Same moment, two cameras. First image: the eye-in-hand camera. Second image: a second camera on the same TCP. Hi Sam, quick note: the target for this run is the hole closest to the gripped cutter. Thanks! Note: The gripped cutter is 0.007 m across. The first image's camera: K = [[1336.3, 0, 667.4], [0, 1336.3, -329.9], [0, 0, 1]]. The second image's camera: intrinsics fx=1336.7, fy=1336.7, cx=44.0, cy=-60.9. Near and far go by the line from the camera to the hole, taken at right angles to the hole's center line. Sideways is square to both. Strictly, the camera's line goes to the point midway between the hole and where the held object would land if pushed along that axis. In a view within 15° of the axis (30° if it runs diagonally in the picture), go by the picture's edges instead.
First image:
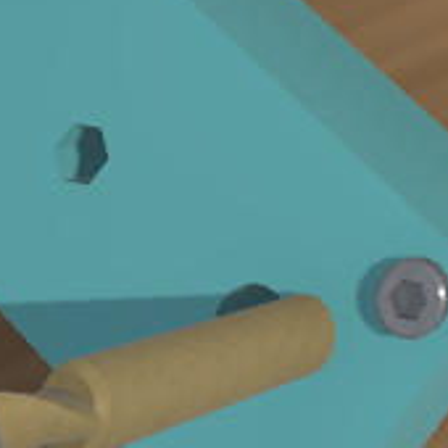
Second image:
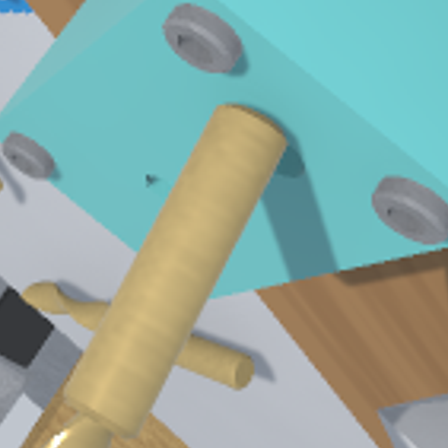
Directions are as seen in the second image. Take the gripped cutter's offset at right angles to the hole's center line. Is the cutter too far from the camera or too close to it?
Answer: Too close to the camera, by 5.6 mm.
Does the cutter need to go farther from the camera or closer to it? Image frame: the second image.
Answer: Farther from the camera, by 5.6 mm.
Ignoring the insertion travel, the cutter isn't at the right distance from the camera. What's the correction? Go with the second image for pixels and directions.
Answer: Move it farther from the camera.
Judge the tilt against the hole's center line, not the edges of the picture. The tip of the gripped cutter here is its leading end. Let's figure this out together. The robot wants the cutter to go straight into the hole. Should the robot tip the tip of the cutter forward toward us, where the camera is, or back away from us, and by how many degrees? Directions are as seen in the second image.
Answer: Back away from us, 11 degrees.
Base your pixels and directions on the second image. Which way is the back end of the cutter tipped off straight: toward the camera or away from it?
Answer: The back end is tipped away from the camera.
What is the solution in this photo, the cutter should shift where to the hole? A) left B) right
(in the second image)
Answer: B
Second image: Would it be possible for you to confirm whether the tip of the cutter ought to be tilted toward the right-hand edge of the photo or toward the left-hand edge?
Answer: It ought to be tilted toward the right-hand edge.
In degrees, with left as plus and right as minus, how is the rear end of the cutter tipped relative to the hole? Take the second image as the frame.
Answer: -5°
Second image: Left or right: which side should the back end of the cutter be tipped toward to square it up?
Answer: Left
